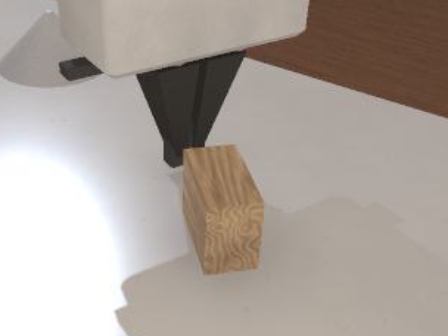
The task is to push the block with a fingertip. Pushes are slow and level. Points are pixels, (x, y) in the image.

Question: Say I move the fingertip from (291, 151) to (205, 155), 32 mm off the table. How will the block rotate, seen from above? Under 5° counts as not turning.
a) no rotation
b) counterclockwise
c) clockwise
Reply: b
